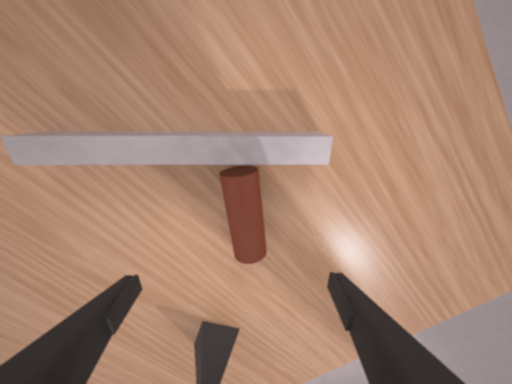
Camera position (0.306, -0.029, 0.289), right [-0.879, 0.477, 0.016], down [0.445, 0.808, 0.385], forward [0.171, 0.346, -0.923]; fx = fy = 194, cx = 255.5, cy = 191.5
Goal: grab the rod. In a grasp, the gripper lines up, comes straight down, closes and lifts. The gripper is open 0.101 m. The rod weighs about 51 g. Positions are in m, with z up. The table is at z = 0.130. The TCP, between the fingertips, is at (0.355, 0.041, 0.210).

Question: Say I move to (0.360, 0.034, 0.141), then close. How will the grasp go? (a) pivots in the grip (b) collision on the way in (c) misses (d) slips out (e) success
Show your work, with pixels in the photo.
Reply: Open fingertips: (173, 212) and (290, 212)
Their height above the table: 0.011 m
Way in: clear.
The fingers overlap it by 0.019 m from their tips.
Width at the pads: 0.030 m
Once gripped, the pads press on it head-on.
Weight: about 51 g
Center of mass: (245, 215), 0.000 m horizontally from the middle of where it's gripped
The pads can hold that.
Answer: e
